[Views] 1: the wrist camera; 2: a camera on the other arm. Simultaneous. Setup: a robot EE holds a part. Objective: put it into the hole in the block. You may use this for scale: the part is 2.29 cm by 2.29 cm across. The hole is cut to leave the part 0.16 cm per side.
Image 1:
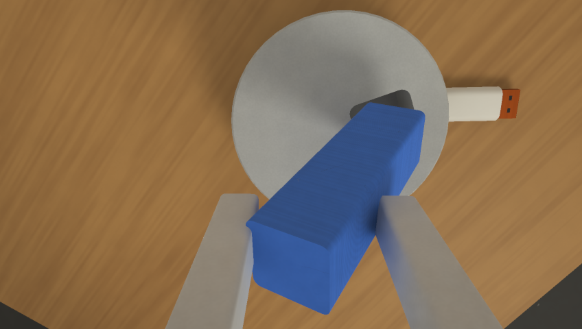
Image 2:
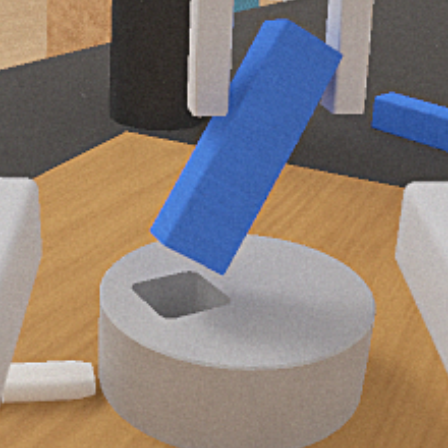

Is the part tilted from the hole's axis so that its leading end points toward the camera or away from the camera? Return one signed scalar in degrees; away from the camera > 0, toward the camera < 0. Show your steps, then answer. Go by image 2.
If it were straight, the part would be seen about 64° from end-on
It's seen about 85° from end-on
Its back end leans 85 - 64 = 21° away from the camera, so its leading end points toward the camera
Answer: -21
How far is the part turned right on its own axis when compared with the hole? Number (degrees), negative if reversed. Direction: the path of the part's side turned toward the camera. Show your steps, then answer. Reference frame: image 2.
Across its leading end, its midline runs from [155, 237] to [215, 267]
Matched to the hole, that would run from [159, 240] to [210, 263]
So it's rolled about 20° left
Answer: -20
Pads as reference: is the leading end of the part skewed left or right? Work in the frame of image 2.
Left
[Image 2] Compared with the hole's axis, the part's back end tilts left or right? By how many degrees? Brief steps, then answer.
Leading end at [185, 252]
50 mm back along its center line: [261, 116]
If it were straight, that would be at [193, 102]
The difference has a component of 70.6 px right
At about 3.21 px/mm, that's 70.6 / 3.21 = 22.0 mm
Its back end leans asin(22.0 / 50) = 26° that way, so its leading end points left
Answer: Right, 26°
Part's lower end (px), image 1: [392, 133]
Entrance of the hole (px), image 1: [385, 126]
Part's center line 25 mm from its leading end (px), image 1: [368, 164]
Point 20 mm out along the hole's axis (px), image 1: [397, 139]
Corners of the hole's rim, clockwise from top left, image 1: [347, 108], [408, 86], [423, 144], [365, 163]
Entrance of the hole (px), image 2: [180, 293]
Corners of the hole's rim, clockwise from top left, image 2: [127, 284], [193, 269], [235, 302], [165, 321]
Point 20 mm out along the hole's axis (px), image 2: [183, 239]
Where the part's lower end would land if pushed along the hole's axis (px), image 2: [183, 295]
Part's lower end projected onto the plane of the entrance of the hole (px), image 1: [384, 124]
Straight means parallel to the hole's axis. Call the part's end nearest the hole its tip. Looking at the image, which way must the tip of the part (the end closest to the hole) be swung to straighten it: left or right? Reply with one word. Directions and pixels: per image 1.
left
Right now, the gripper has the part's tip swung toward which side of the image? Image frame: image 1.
Right
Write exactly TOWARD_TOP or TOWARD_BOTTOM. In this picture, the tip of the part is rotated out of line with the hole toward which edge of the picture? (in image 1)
TOWARD_TOP
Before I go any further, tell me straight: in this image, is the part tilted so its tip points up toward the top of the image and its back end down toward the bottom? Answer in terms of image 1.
Yes
